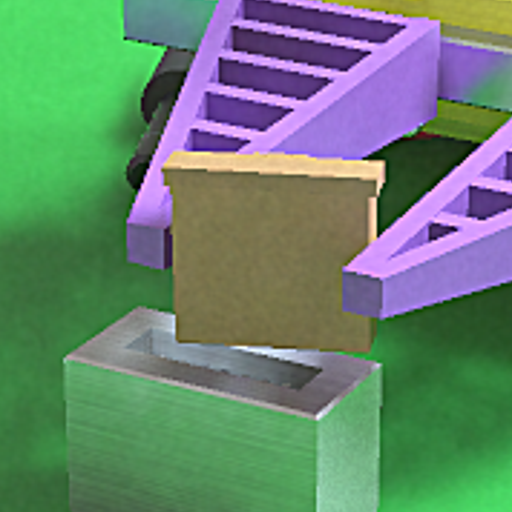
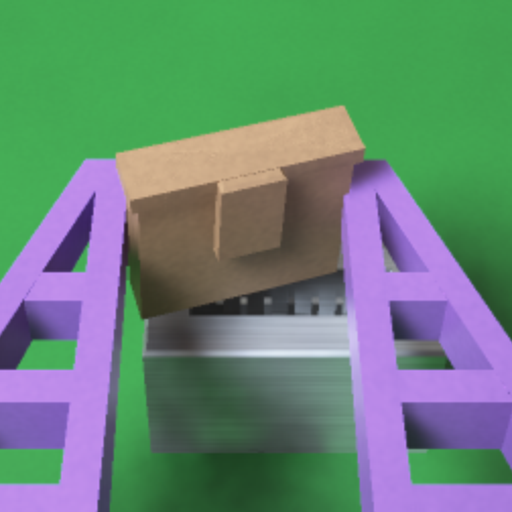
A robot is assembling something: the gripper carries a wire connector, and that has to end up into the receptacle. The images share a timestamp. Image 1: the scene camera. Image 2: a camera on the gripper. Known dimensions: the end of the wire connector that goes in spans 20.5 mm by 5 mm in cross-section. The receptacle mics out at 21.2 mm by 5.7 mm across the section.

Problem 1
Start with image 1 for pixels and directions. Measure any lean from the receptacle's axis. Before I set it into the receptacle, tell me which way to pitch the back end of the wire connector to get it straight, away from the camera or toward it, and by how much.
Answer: Toward the camera by 3°
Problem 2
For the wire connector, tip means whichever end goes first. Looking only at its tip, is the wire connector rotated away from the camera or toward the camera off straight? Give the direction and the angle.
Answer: Toward the camera, 3°
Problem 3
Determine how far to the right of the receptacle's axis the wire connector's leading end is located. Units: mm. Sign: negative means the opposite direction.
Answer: 5.6
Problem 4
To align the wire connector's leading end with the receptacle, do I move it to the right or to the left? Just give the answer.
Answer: left
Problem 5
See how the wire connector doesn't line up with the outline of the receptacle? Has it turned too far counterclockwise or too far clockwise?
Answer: counterclockwise
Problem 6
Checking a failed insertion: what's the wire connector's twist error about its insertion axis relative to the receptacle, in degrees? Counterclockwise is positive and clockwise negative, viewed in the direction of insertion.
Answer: 18°
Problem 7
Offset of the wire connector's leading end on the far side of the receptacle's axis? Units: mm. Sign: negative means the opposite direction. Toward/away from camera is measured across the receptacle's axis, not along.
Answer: -2.5
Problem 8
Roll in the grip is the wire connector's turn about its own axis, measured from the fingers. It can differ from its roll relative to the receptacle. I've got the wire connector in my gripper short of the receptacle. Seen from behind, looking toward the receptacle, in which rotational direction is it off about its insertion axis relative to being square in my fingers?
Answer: Counter-clockwise
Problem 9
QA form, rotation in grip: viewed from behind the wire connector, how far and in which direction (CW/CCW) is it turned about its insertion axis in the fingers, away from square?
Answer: 18° CCW
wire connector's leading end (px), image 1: (276, 340)
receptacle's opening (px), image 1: (223, 358)
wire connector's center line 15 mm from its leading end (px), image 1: (274, 207)
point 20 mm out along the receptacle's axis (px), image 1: (222, 185)
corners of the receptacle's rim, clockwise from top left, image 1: (123, 347), (151, 327), (324, 369), (299, 390)
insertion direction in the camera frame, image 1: [-0.06, 0.90, 0.43]
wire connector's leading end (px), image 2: (233, 277)
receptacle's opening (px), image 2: (292, 292)
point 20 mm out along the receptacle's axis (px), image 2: (298, 163)
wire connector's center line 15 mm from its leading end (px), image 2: (239, 183)
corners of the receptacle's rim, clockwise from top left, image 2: (190, 269), (391, 269), (397, 315), (189, 315)
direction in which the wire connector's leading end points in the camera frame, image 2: [-0.04, 0.72, 0.69]
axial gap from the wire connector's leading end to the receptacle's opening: 3.4 mm
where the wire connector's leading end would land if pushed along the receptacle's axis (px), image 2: (233, 296)
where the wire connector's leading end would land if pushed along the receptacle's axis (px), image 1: (276, 368)
